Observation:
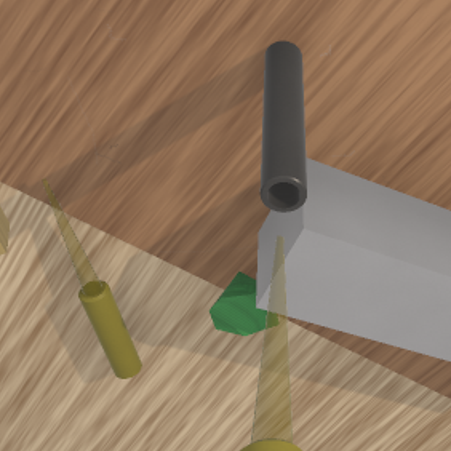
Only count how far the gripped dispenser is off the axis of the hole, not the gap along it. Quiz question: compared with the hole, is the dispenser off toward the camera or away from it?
Toward it

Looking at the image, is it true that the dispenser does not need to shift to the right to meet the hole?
No

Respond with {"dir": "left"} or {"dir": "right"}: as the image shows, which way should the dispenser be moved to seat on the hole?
{"dir": "right"}

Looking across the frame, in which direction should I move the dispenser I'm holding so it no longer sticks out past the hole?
To the right.
